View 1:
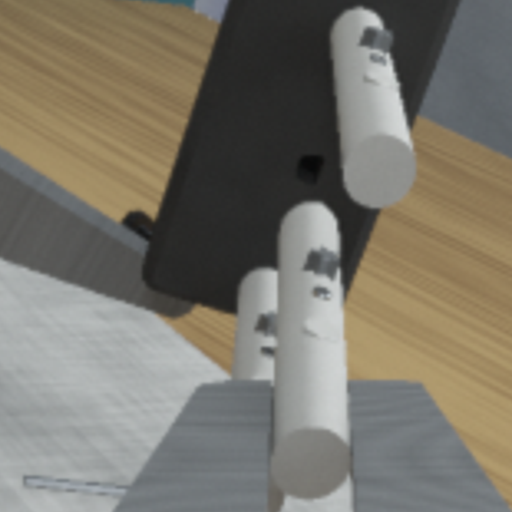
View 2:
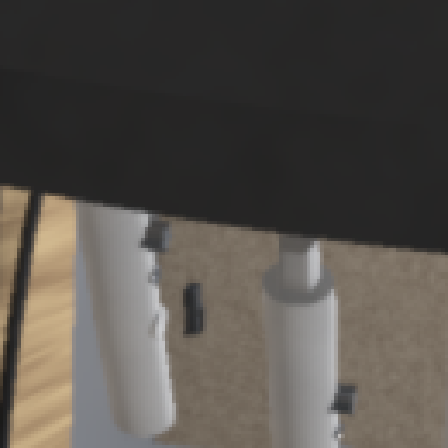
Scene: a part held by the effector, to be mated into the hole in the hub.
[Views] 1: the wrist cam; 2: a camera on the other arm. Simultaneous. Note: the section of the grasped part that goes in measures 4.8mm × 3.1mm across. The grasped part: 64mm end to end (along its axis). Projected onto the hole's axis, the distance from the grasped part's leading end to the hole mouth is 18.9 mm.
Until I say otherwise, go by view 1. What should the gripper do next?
It's lined up and straight, so guide it straight in.
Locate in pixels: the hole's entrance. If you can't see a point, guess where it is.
(308, 168)
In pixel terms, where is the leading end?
(308, 214)
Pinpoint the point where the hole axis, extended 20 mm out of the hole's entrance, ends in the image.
(309, 218)
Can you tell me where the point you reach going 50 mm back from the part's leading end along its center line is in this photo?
(310, 391)
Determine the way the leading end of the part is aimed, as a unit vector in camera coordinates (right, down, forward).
[-0.01, -0.25, 0.97]
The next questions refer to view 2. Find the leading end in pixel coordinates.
(296, 244)
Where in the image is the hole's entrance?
(291, 119)
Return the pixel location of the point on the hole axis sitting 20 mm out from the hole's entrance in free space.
(296, 249)
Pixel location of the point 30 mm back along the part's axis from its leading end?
(303, 404)
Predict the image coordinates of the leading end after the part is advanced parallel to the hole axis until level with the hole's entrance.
(291, 120)
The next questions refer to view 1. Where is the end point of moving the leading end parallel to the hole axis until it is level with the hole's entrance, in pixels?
(307, 168)
